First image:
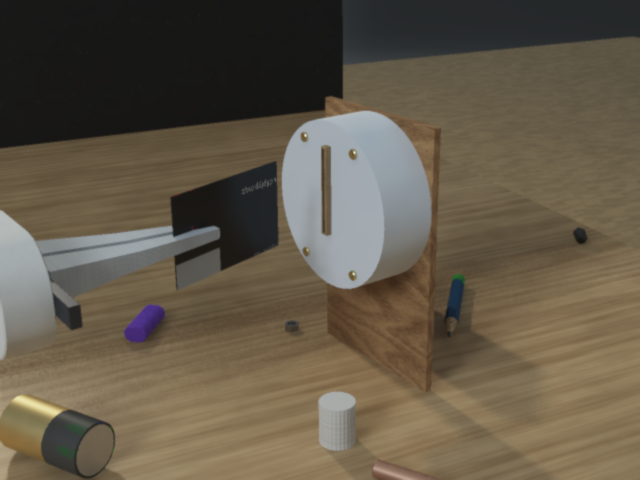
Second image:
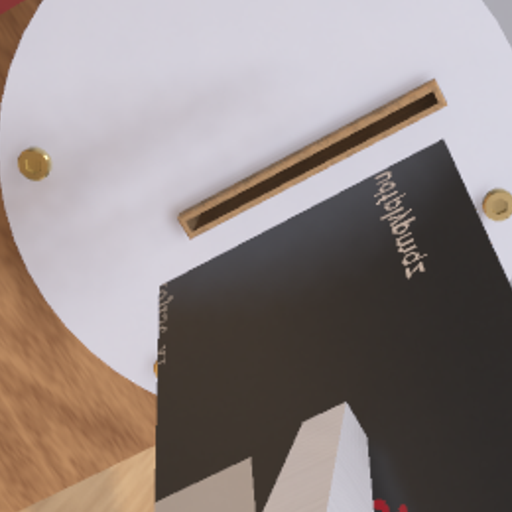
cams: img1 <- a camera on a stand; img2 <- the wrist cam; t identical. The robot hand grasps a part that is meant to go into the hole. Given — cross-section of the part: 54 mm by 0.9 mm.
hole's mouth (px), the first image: [323, 191]
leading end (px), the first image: [277, 203]
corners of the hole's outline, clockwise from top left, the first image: [321, 148], [324, 149], [324, 233], [322, 232]
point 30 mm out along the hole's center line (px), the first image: [283, 201]
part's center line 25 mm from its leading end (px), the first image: [249, 214]
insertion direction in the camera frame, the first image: [0.81, -0.22, 0.54]
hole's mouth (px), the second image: [309, 163]
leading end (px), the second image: [298, 215]
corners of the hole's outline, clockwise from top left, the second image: [185, 221], [433, 91], [439, 102], [191, 232]
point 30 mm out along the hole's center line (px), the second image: [302, 204]
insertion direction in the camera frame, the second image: [0.00, -0.40, 0.92]
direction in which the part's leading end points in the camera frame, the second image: [-0.14, -0.61, 0.78]
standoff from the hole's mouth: 34.8 mm
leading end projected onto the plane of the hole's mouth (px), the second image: [307, 166]
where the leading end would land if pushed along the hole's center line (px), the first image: [323, 192]
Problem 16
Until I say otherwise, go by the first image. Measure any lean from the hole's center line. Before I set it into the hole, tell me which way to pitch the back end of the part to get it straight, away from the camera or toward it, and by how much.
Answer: Away from the camera by 15°
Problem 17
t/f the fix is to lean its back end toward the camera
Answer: false
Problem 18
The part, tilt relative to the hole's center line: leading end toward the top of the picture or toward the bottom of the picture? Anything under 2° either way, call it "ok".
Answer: up
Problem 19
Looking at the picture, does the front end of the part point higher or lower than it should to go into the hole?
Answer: higher
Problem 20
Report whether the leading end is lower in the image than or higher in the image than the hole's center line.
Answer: lower
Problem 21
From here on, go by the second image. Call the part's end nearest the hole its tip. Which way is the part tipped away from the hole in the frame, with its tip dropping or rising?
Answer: rising
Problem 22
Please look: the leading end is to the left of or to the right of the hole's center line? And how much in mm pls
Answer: 0.4 mm left
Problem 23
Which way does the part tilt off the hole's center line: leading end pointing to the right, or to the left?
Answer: left
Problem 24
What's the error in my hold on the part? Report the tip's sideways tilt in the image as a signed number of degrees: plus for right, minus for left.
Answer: -8°
